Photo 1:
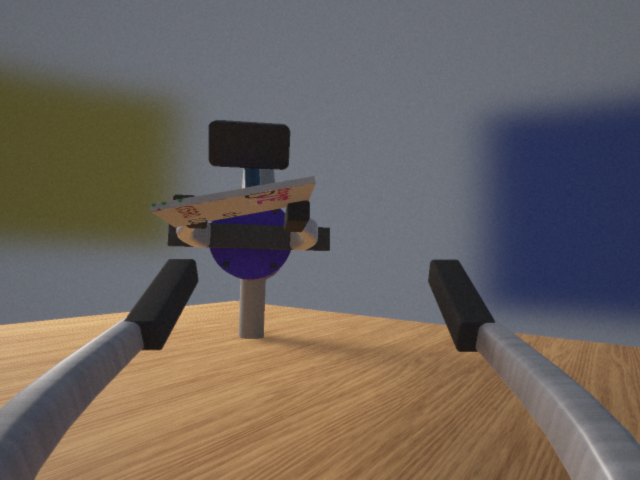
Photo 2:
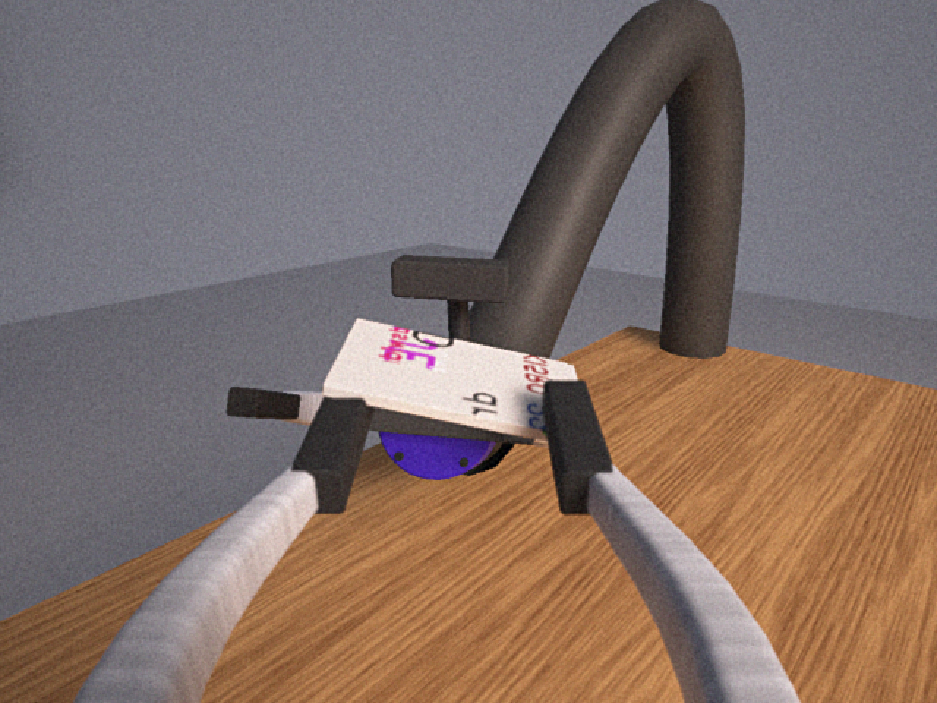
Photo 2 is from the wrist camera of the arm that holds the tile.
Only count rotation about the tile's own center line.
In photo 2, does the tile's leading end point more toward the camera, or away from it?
away
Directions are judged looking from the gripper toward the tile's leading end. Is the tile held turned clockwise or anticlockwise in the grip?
clockwise
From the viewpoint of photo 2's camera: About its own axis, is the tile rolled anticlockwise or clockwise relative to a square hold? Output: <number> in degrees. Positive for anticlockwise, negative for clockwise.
-12.7
